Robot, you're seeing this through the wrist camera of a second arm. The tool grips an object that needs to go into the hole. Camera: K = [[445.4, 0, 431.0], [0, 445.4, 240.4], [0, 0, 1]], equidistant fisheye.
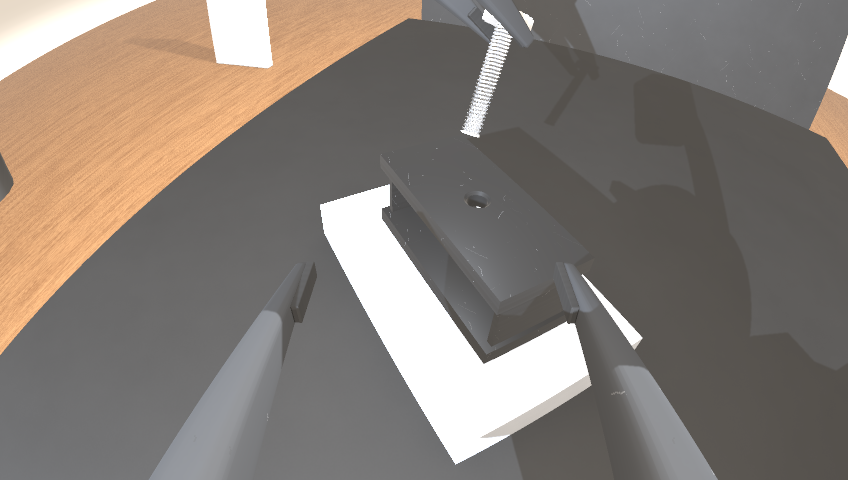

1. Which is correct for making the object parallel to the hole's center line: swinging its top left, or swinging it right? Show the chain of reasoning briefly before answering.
Lower end at (469, 134)
30 mm back along its center line: (494, 61)
If it were straight, that would be at (477, 62)
The difference has a component of 16.3 px right
At about 2.73 px/mm, that's 16.3 / 2.73 = 6.0 mm
Its top leans asin(6.0 / 30) = 12° that way, so its lower end points left
Final answer: left
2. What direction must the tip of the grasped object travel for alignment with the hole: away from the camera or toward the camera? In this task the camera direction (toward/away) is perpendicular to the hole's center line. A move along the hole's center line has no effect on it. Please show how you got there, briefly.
Lower end at (469, 134), hole at (477, 199)
Gap along the axis ≈ 23.0 mm
Pushed straight in, it lands at (464, 182)
Its miss has a component of 15.1 px away from the camera
Scale that way ≈ 1.47 px/mm
Offset = 15.1 / 1.47 = 10.3 mm
Final answer: toward
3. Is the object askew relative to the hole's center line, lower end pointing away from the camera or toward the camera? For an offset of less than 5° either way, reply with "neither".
toward
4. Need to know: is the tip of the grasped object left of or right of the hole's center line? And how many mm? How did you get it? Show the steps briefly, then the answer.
Lower end at (469, 134), hole at (477, 199)
Gap along the axis ≈ 23.0 mm
Pushed straight in, it lands at (464, 182)
Its miss has a component of 15.2 px left
Scale that way ≈ 2.46 px/mm
Offset = 15.2 / 2.46 = 6.2 mm
Final answer: 6.2 mm left
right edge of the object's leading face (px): (479, 137)
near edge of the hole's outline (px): (476, 206)
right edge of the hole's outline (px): (488, 200)
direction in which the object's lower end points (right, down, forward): [-0.30, 0.91, 0.30]
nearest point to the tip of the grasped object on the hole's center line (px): (484, 150)
